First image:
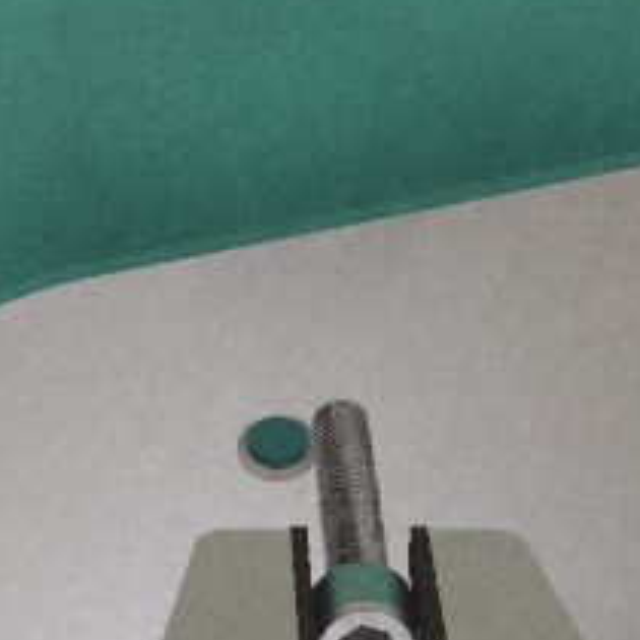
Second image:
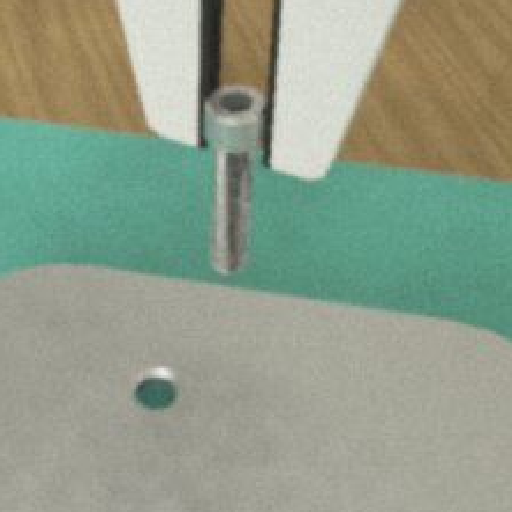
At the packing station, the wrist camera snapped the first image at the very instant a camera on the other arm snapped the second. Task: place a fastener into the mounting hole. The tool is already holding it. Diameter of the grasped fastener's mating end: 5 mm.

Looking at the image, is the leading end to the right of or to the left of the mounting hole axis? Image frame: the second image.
right
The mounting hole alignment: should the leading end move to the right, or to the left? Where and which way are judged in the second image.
left
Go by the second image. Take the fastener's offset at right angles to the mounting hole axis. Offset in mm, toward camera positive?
-10.7 mm
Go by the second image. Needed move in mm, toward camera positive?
10.7 mm
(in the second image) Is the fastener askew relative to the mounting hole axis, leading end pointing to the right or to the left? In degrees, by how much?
0.0 degrees
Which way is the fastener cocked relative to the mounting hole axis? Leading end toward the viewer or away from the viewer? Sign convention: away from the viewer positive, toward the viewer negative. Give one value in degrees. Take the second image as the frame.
0.0
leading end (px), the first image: (340, 422)
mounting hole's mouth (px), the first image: (278, 448)
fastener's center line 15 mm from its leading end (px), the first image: (353, 535)
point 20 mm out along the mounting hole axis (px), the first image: (287, 590)
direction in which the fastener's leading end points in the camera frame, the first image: [0.00, -0.42, 0.91]
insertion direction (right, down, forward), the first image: [0.00, -0.42, 0.91]
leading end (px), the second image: (228, 261)
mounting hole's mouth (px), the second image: (156, 388)
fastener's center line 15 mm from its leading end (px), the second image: (232, 179)
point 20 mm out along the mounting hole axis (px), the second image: (156, 290)
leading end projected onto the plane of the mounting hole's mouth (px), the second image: (224, 334)
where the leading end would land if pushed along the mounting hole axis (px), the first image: (329, 325)
